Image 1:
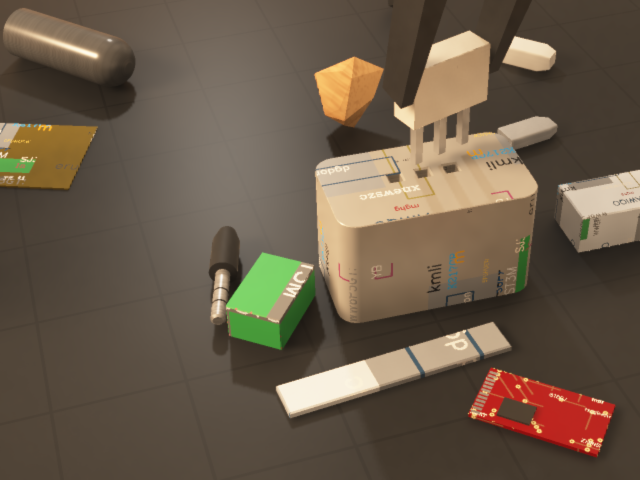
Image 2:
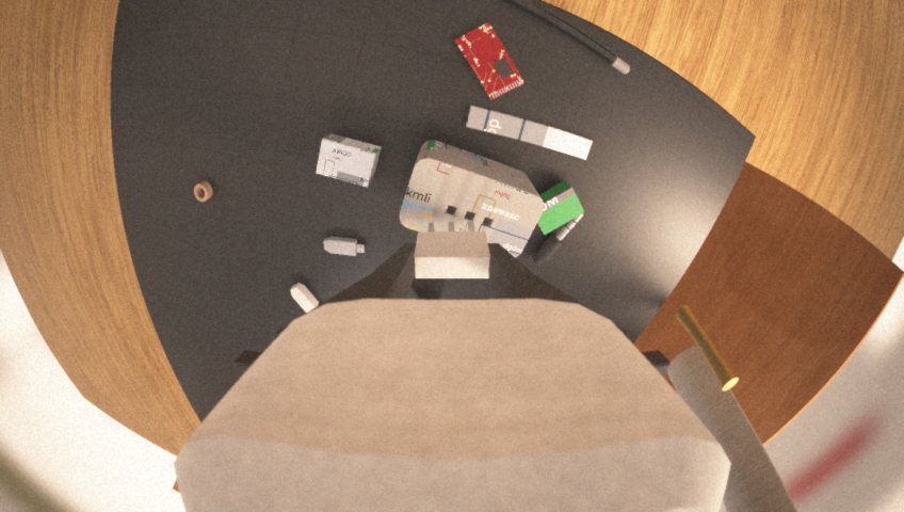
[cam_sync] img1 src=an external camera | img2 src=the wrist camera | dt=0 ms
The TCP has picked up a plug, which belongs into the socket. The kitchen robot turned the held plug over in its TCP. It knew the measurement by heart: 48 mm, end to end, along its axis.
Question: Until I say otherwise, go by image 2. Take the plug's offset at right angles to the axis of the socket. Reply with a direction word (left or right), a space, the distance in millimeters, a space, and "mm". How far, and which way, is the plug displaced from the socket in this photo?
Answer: left 11 mm
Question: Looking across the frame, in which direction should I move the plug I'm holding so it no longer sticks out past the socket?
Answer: To the right.
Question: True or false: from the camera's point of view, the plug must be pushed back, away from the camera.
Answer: False
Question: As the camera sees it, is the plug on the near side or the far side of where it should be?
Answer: the far side
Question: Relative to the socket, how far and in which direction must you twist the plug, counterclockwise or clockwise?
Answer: Twist it 19° clockwise.
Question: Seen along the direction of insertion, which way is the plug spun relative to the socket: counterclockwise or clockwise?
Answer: It's spun counterclockwise.
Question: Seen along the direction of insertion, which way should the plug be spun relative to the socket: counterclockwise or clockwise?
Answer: It should be spun clockwise.
